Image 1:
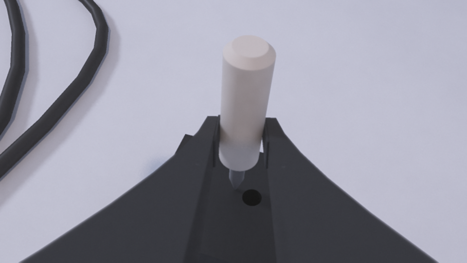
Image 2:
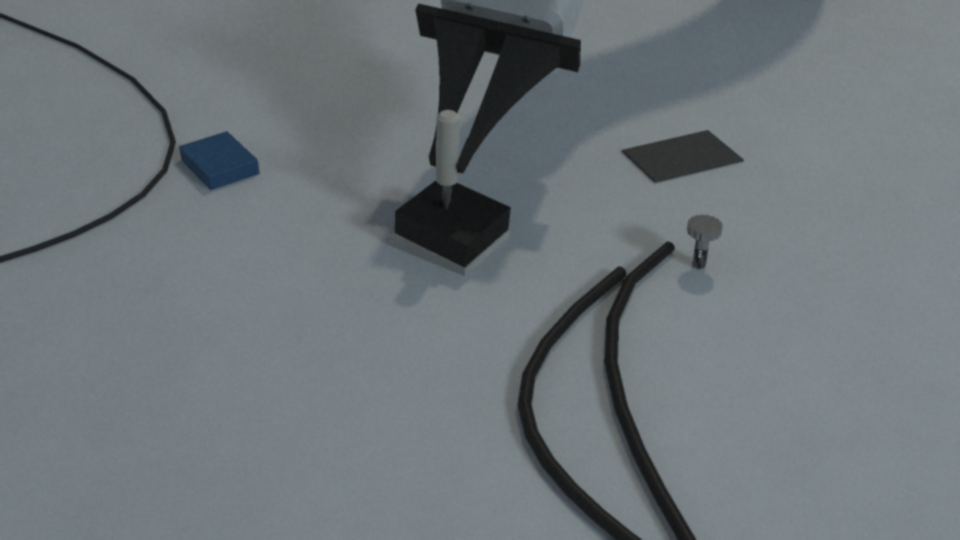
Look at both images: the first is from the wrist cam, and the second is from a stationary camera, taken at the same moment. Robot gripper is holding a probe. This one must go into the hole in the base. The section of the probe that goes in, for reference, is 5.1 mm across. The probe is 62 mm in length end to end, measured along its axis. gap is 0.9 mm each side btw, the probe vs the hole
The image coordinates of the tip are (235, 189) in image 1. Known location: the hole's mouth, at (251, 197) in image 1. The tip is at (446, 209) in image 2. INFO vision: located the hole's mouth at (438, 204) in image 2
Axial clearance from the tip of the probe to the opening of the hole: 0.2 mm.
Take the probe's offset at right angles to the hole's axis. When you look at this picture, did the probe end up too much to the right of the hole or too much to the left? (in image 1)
left
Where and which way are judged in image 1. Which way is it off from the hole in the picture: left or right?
Left
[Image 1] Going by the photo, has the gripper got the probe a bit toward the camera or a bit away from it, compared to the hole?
A bit away from the camera, 3.1 mm.
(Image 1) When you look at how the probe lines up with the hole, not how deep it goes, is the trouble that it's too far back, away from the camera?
Yes
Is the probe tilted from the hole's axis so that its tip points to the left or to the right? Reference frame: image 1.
left
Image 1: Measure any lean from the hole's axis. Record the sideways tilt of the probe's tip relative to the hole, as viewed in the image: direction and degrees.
Left, 3°
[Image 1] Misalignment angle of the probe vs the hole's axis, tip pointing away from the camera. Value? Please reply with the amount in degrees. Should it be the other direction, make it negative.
1
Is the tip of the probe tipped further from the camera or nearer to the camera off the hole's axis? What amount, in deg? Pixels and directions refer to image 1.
1° further
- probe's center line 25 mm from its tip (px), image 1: (239, 145)
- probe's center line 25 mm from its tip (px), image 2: (447, 172)
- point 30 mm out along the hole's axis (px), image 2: (441, 160)
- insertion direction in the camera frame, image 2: [-0.08, 0.77, 0.64]
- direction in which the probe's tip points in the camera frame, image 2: [-0.04, 0.79, 0.61]
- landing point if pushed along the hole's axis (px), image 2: (446, 209)
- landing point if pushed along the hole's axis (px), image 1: (235, 189)
